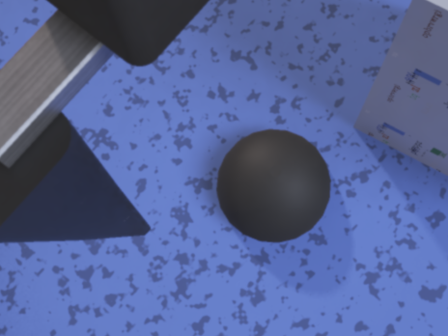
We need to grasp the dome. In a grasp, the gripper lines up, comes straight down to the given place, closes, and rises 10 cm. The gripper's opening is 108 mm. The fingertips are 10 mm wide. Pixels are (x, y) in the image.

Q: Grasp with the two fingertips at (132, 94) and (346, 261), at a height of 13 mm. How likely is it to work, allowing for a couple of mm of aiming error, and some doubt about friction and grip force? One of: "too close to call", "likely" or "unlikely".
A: too close to call
